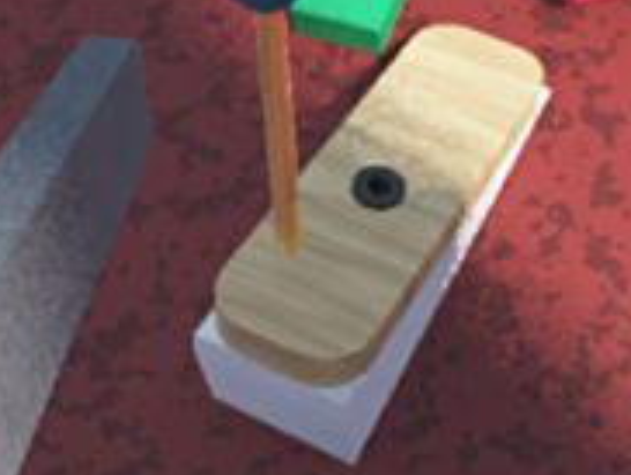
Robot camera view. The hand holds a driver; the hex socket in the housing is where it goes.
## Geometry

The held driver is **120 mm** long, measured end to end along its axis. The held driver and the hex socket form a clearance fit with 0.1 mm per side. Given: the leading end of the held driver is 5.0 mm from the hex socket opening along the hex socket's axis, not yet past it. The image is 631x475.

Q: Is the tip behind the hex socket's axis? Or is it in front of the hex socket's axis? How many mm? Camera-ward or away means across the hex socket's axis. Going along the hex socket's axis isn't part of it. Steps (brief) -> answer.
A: Tip at (290, 247), hex socket at (379, 184)
Gap along the axis ≈ 5.0 mm
Pushed straight in, it lands at (289, 270)
Its miss has a component of 90.4 px toward the viewer
Scale that way ≈ 4.76 px/mm
Offset = 90.4 / 4.76 = 19.0 mm
Answer: In front, 19.0 mm
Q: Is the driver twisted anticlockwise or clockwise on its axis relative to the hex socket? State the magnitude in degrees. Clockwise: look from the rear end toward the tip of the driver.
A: Hard to tell from this view: somewhere between 33° clockwise and 13° anticlockwise. I'd look again from closer, or from another side.
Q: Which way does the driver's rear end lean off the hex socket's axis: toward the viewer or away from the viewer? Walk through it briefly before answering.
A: Tip at (290, 247)
30 mm back along its center line: (275, 83)
If it were straight, that would be at (297, 98)
The difference has a component of 15.6 px away from the viewer
At about 4.92 px/mm, that's 15.6 / 4.92 = 3.2 mm
Its rear end leans asin(3.2 / 30) = 6° that way, so its tip points toward the viewer
Answer: Away
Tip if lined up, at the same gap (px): (381, 162)
